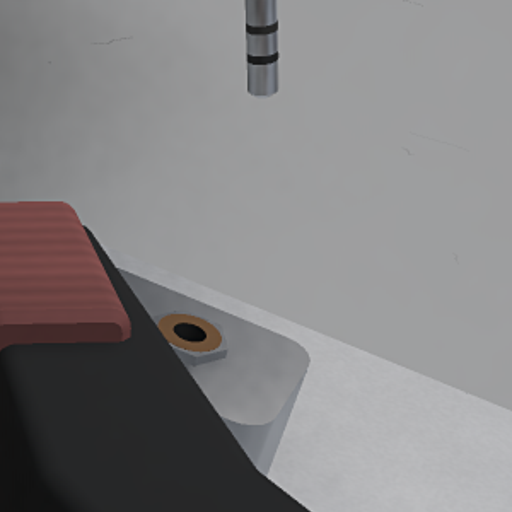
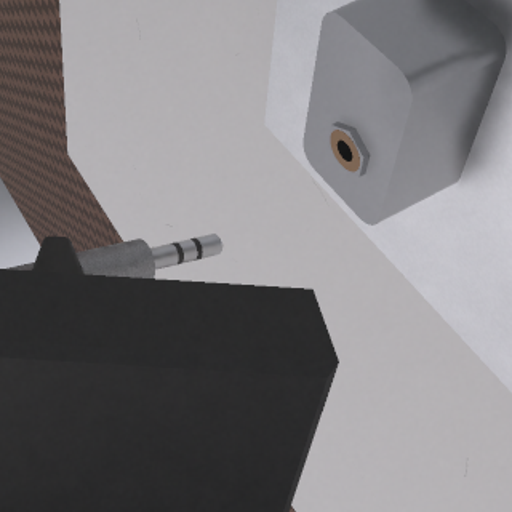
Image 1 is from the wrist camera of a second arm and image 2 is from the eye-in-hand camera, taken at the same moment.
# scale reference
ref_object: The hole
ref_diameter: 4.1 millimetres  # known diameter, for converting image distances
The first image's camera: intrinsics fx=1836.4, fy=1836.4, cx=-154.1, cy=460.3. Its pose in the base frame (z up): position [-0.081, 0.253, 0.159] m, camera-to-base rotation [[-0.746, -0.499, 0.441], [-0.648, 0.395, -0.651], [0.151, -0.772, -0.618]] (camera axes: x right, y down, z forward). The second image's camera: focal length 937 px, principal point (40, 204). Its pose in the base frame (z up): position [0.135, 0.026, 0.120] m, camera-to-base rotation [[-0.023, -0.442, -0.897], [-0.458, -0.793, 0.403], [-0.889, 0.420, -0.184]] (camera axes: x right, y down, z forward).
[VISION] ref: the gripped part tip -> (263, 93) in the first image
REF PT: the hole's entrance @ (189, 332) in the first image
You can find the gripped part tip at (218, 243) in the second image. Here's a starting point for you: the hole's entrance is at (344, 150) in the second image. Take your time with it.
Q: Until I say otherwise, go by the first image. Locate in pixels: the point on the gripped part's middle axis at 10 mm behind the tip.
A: (261, 9)
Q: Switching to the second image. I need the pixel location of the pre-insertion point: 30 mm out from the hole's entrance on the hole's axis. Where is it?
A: (195, 224)
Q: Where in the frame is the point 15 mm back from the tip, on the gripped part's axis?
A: (137, 262)
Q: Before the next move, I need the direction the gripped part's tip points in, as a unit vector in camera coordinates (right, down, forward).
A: [0.91, -0.18, 0.38]
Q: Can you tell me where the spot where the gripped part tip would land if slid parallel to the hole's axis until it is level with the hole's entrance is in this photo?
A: (369, 168)
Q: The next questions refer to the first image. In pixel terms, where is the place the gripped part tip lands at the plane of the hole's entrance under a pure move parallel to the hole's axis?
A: (194, 306)
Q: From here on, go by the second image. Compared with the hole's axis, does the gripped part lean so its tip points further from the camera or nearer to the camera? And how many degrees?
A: 14° further
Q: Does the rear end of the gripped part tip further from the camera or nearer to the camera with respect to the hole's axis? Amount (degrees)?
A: 14° nearer
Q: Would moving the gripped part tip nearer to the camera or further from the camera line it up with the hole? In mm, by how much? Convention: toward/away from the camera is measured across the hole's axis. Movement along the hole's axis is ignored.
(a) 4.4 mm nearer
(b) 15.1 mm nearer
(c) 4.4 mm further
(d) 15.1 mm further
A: c
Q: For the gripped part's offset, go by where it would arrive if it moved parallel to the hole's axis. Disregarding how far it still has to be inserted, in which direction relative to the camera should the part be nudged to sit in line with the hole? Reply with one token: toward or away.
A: away
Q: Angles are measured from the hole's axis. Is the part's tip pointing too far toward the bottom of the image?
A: Yes
